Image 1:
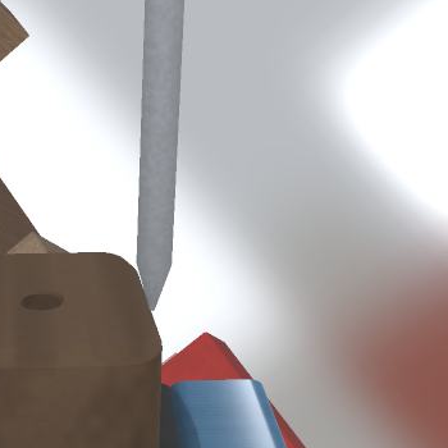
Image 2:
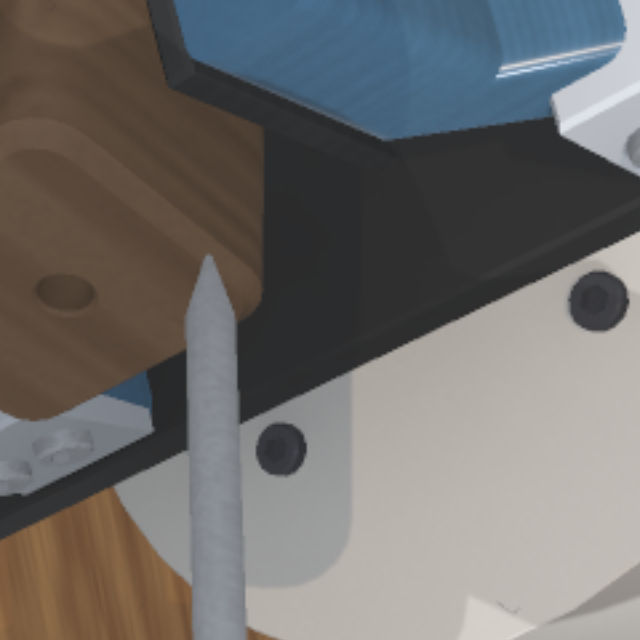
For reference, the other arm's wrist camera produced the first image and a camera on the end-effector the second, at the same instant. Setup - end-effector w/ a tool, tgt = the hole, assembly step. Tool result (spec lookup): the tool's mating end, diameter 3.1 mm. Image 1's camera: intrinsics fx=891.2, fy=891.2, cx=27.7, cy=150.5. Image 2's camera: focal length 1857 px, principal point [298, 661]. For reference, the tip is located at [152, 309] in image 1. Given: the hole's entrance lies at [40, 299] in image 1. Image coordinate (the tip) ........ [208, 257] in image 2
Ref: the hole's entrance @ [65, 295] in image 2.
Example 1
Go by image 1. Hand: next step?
Tilt the tool's rear end 4° away from the camera, pivoting on its tip. Move the tool 10 mm left and 2 mm away from the camera. Then push it straight in.
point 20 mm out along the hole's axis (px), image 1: [39, 89]
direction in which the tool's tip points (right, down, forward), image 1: [0.01, 0.94, 0.35]
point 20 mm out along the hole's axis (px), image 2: [45, 555]
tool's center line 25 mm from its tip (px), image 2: [219, 607]
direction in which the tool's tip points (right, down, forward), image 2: [-0.04, -0.90, 0.43]
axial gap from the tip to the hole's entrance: 0 mm
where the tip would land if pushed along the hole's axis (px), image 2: [208, 255]
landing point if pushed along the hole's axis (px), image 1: [152, 311]
